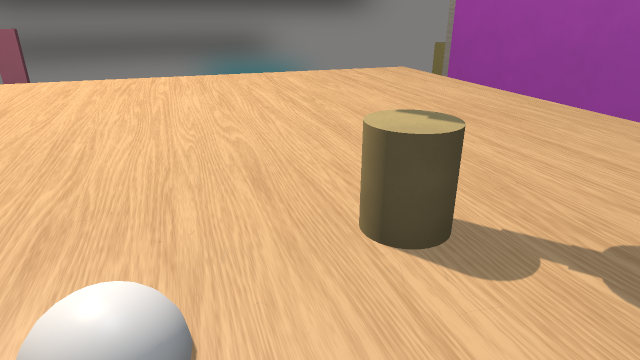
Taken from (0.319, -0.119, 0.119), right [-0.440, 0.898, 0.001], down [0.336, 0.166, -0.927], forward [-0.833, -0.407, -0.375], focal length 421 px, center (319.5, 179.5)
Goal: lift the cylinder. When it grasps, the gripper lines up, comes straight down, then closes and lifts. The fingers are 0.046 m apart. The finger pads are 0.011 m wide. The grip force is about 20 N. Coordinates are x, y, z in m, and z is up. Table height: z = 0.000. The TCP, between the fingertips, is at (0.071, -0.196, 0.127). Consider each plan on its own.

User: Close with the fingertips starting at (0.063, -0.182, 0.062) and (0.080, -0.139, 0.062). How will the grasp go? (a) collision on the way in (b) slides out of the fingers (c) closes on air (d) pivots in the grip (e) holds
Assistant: b

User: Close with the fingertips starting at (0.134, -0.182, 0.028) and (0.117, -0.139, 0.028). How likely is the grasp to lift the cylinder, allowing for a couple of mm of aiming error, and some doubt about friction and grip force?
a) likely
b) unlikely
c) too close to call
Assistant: b
